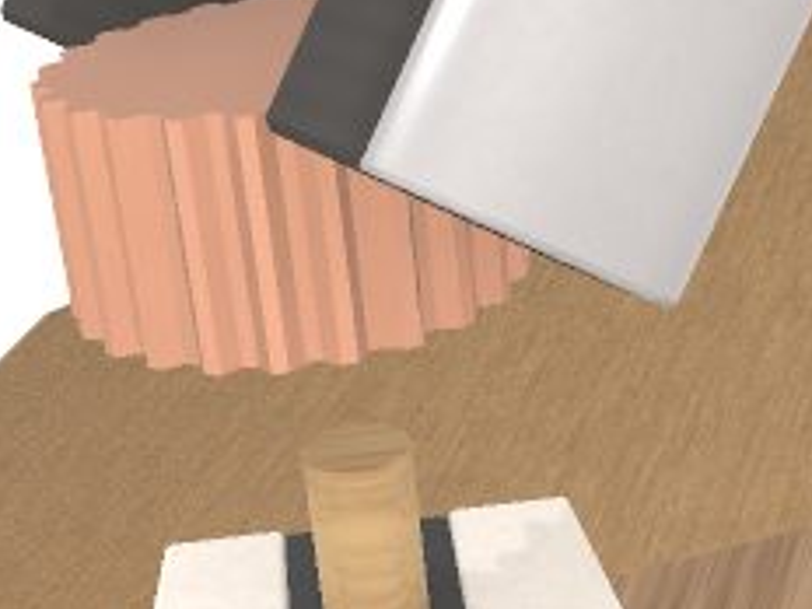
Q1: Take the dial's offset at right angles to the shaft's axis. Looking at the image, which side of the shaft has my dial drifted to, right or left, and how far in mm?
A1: Left, 2.0 mm
